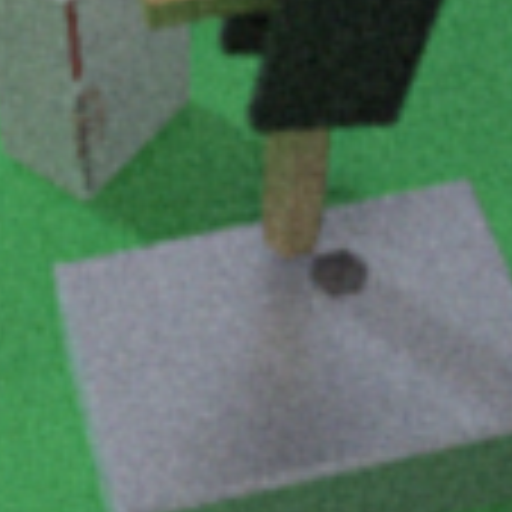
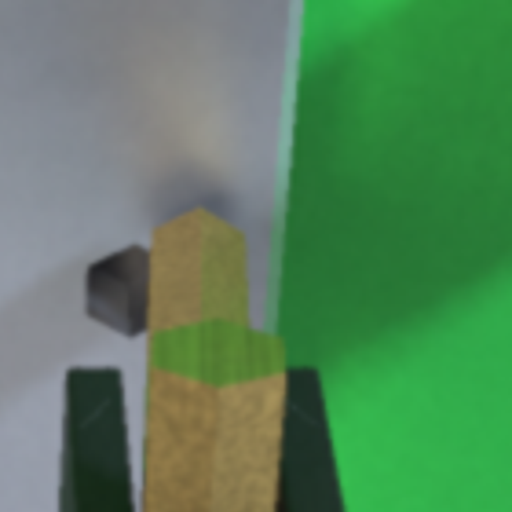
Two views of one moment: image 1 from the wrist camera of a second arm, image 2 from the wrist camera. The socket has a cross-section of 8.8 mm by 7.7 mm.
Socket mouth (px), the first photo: (339, 272)
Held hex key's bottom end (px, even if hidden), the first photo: (291, 236)
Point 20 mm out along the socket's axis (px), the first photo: (349, 181)
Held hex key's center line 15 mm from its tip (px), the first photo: (296, 171)
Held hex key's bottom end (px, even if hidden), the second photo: (196, 253)
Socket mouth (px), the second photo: (132, 291)
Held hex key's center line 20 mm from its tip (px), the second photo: (197, 369)
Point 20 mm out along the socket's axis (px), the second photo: (141, 411)
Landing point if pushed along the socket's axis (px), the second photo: (193, 230)
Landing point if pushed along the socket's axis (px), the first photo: (290, 254)

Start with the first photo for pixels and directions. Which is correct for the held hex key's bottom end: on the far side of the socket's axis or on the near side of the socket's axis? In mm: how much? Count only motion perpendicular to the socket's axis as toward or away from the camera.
2.4 mm to the far side

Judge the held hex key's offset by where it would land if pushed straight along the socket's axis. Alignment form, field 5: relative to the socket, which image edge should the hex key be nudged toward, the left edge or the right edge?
Right edge

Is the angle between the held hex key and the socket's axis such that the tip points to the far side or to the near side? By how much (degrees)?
3 deg to the far side
